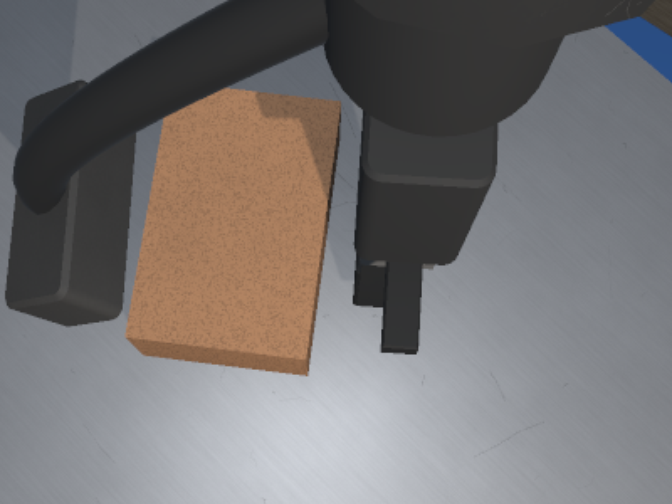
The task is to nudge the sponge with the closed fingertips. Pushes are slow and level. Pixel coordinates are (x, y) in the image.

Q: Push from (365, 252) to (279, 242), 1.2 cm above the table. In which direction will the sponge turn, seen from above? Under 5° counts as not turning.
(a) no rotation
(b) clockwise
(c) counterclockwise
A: a
